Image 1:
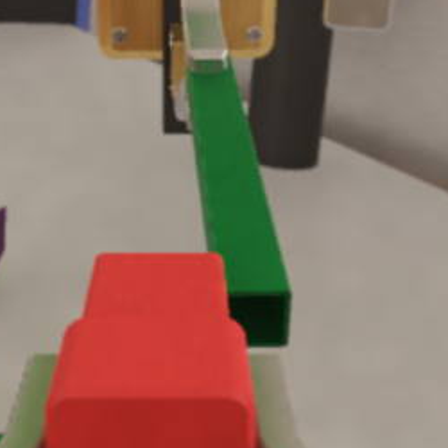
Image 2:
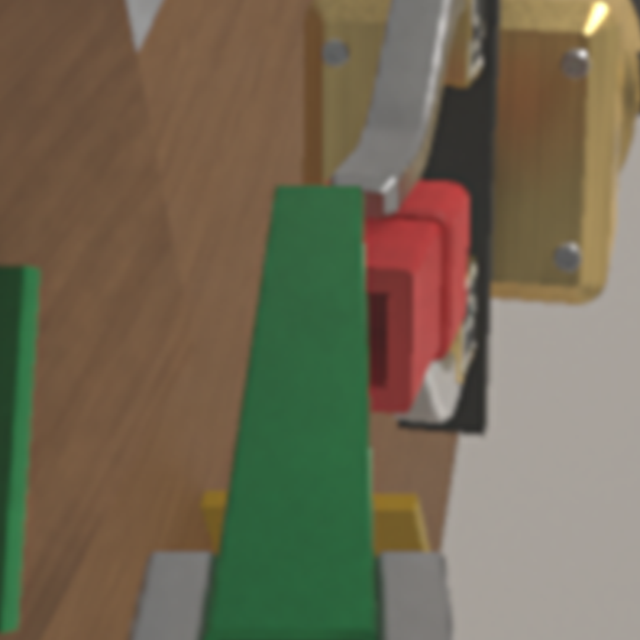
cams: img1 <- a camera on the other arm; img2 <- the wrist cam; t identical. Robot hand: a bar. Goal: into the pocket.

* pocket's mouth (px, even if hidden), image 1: [158, 311]
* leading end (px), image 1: [254, 320]
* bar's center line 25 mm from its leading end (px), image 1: [236, 223]
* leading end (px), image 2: [318, 227]
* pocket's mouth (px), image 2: [338, 337]
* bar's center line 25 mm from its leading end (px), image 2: [313, 306]
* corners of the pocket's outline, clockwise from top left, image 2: [290, 285], [388, 293], [386, 389], [290, 381]
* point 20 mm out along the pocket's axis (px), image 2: [298, 400]
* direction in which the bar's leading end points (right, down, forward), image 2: [-0.03, -0.23, 0.97]
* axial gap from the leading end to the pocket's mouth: 2 mm
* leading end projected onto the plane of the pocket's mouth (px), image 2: [321, 223]
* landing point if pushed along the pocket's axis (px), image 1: [256, 326]

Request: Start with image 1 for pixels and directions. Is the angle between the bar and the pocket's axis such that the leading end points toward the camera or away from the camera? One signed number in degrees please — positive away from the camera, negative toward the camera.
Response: 12

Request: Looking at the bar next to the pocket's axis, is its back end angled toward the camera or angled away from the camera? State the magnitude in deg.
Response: 12° toward

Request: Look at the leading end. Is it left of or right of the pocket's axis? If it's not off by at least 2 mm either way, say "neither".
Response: right

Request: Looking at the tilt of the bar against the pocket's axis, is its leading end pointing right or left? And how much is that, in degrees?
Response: 2° right

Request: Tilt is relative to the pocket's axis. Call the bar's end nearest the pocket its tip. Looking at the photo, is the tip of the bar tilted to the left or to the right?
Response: To the right.

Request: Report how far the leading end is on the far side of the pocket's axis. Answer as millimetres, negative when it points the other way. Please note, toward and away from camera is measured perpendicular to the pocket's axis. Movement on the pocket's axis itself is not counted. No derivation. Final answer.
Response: 3

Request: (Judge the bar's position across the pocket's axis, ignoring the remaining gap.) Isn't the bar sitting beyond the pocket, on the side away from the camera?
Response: Yes

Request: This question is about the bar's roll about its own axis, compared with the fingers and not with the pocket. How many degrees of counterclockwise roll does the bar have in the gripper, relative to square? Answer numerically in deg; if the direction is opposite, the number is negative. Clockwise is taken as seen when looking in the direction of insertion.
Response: 0

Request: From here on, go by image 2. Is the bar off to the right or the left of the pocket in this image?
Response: The left

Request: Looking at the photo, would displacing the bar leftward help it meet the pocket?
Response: No
